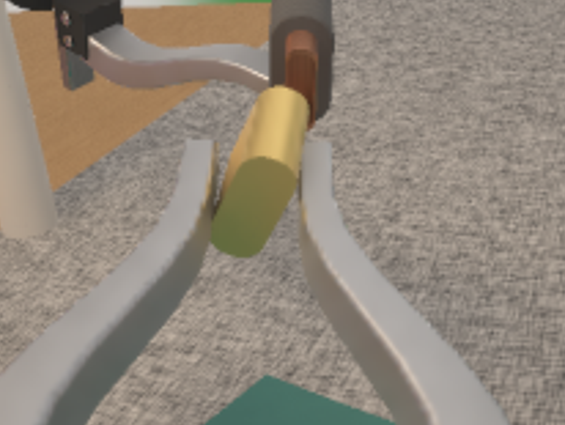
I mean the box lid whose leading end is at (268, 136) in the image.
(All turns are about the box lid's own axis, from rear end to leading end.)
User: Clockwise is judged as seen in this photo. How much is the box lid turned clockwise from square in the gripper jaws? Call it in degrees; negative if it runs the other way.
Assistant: 22
